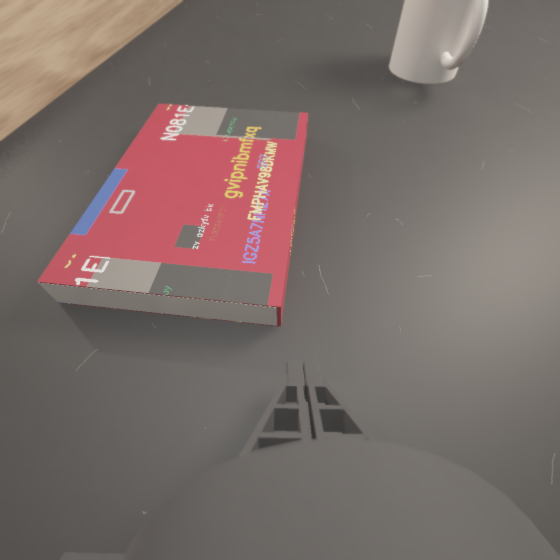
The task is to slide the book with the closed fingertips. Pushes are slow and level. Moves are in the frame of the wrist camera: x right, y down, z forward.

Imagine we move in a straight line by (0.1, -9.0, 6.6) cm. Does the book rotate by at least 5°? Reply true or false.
false

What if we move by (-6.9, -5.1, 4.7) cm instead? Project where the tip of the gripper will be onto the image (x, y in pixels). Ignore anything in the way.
(184, 264)

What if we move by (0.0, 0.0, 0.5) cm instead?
(301, 365)
